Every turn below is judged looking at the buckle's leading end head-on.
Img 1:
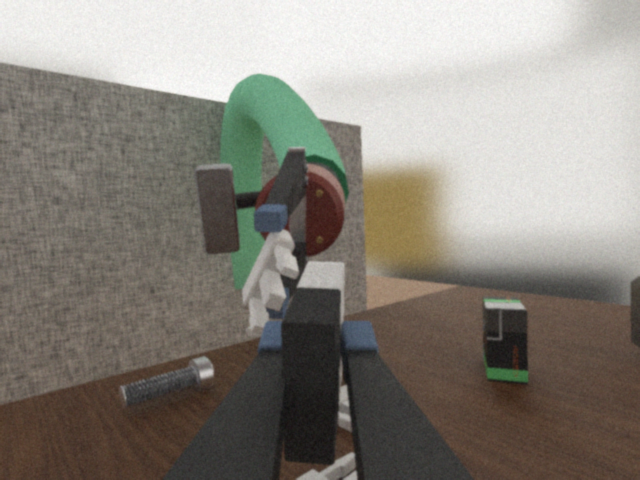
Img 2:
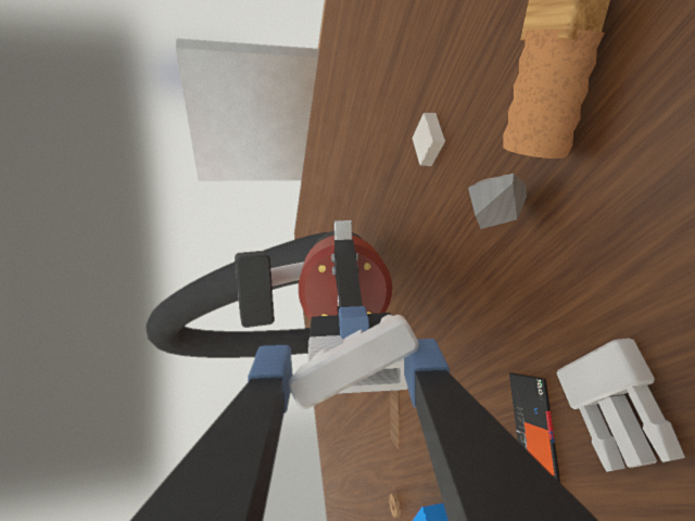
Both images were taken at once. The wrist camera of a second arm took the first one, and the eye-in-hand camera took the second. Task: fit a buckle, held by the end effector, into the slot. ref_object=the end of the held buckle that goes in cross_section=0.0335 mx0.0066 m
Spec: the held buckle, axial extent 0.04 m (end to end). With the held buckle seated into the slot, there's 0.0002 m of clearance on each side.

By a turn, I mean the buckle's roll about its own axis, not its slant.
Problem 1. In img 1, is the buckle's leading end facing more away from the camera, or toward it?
Toward

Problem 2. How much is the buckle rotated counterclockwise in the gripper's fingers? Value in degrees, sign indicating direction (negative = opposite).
-26.0
